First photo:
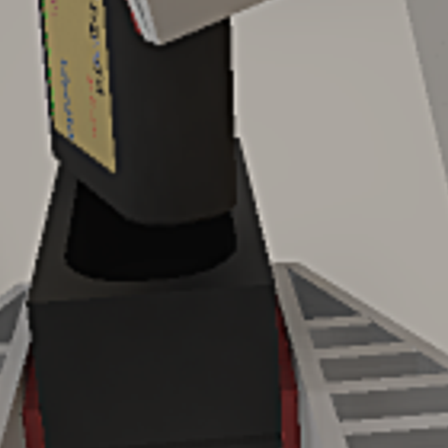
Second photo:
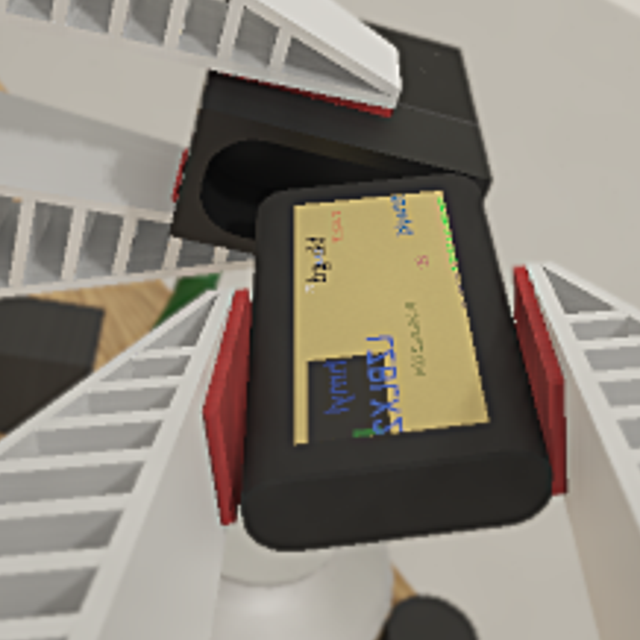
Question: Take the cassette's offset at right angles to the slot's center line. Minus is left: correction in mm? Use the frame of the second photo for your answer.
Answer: -6.5 mm

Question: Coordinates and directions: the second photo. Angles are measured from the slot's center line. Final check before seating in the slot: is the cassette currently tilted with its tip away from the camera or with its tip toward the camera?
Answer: It is tilted with its tip 2° toward the camera.

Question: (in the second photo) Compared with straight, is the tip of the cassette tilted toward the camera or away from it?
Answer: The tip is tilted 2° toward the camera.

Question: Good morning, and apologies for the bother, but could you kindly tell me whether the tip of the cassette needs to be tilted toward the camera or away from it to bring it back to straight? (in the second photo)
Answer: Away

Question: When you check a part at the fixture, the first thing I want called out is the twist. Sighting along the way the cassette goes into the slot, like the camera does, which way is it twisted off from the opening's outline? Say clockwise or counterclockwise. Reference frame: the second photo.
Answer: counterclockwise

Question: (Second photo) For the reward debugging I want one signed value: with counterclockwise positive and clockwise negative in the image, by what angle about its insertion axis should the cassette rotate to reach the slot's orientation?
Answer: -22°

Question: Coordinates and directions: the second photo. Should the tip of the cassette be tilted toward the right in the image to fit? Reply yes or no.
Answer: yes

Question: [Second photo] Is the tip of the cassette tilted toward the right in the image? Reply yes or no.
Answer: no
